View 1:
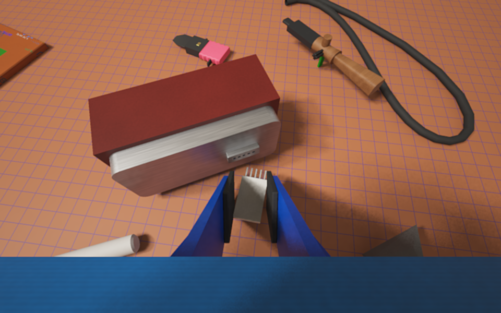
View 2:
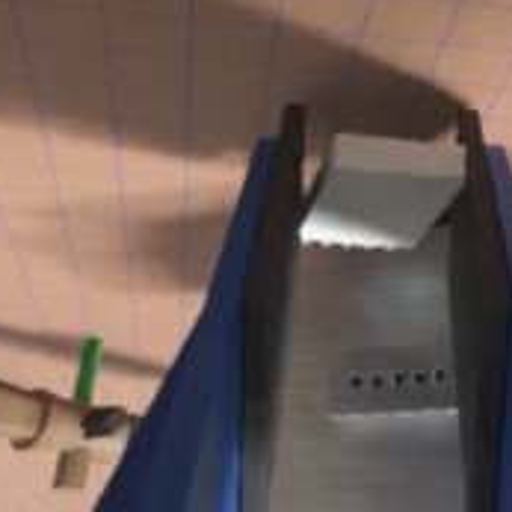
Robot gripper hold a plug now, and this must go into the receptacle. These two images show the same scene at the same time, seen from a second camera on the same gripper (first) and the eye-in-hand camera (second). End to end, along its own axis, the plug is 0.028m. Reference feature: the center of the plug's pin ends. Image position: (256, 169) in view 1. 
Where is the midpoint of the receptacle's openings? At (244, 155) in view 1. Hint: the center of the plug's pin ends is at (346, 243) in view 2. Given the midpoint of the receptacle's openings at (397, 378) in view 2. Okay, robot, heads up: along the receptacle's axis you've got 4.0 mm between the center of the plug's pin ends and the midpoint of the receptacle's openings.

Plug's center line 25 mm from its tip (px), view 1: (247, 214)
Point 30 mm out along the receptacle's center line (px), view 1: (267, 212)
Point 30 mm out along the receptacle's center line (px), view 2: (294, 307)
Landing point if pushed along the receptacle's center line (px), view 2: (357, 253)
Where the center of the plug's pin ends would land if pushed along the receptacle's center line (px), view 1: (254, 163)

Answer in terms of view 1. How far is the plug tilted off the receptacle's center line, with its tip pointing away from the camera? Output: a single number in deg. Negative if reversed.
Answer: 5.8

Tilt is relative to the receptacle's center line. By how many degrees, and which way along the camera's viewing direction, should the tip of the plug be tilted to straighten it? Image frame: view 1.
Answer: 5.8° toward the camera

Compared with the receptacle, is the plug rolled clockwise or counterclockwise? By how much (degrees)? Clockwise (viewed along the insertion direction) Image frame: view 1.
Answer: Counterclockwise, 0.1 deg

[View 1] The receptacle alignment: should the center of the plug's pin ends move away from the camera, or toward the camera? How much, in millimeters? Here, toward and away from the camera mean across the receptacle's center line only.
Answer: Toward, 14.6 mm

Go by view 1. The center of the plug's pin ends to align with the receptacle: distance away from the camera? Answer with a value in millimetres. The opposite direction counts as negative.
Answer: -14.6

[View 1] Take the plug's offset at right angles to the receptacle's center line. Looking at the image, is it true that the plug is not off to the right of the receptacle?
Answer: No

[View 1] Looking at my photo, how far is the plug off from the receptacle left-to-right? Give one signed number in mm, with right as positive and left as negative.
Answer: +3.3 mm
